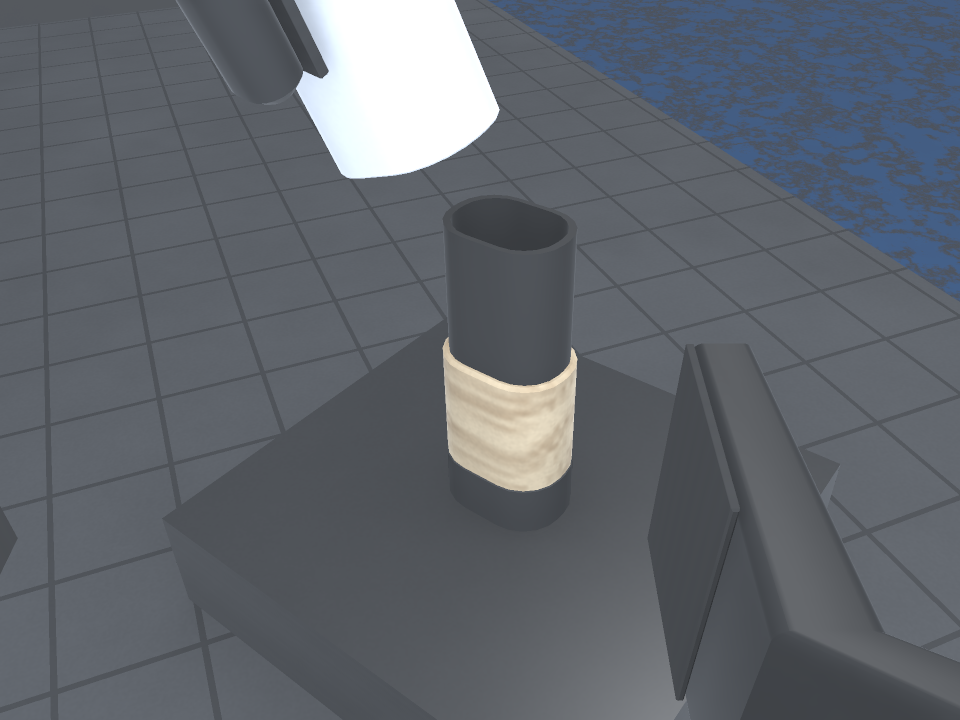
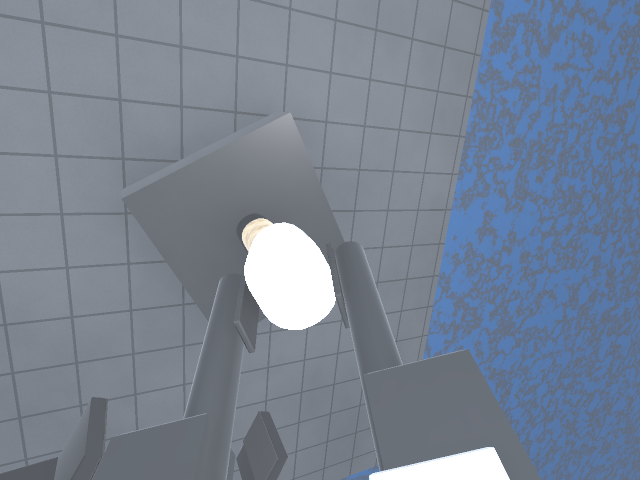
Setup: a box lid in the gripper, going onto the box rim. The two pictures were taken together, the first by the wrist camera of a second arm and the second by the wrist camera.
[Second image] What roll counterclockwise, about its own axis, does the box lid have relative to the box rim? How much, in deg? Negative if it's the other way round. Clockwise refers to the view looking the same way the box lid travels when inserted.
+1.4
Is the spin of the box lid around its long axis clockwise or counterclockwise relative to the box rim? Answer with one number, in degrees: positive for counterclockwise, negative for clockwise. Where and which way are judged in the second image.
+1.4
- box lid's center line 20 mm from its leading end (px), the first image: (356, 9)
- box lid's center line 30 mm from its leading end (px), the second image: (290, 277)
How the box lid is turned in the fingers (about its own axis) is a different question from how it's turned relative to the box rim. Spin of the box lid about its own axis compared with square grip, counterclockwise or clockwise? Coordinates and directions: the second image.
counterclockwise
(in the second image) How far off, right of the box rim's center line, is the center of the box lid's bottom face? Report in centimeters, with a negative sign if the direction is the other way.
-0.9
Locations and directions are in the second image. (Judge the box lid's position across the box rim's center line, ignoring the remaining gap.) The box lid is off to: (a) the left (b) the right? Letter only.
a
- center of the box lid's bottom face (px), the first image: (418, 141)
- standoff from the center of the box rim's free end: 1.1 cm
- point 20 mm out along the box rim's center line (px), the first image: (509, 90)
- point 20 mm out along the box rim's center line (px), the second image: (320, 294)
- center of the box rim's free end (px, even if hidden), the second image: (297, 273)
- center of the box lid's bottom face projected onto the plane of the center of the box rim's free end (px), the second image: (275, 250)
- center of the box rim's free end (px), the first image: (509, 223)
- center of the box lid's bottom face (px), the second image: (285, 259)
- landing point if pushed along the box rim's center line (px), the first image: (423, 206)
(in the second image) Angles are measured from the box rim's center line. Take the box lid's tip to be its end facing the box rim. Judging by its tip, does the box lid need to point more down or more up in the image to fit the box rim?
up
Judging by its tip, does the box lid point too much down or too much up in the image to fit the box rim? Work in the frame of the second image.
down
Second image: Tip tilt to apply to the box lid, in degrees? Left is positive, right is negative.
+17.7°
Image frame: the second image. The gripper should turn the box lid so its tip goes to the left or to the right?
So the tip goes to the left.
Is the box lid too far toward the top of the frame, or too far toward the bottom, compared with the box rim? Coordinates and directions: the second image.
Too far toward the top
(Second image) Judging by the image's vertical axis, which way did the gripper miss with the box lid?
Up
